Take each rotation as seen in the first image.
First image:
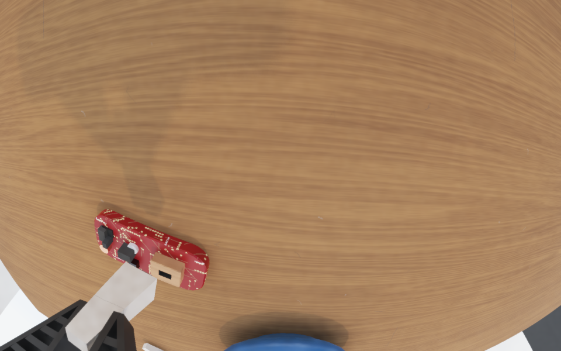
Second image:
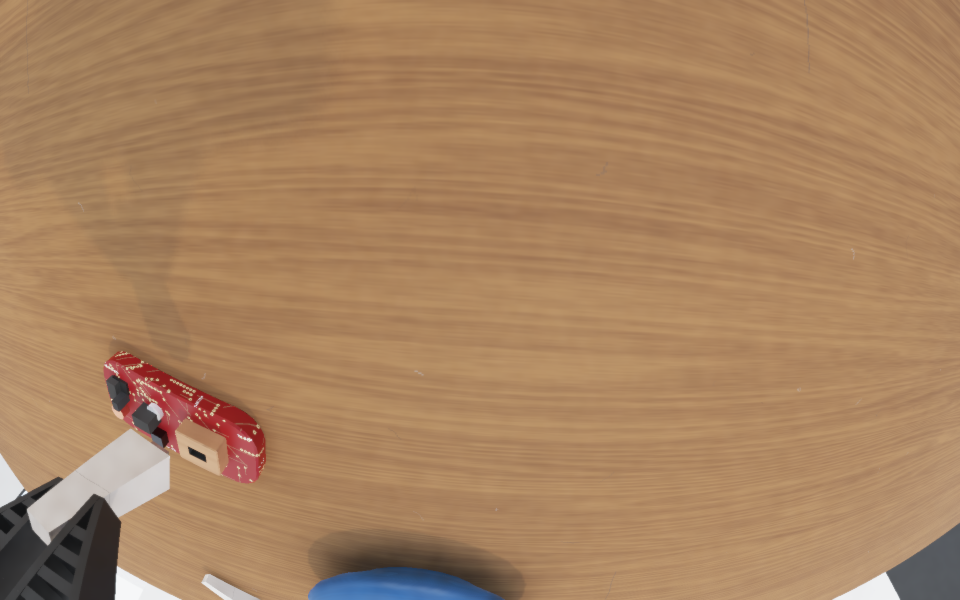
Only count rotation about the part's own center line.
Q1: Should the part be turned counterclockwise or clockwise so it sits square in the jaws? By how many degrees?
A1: Counterclockwise, 20 deg
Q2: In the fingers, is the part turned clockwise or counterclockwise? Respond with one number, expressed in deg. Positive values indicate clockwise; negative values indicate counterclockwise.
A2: 20
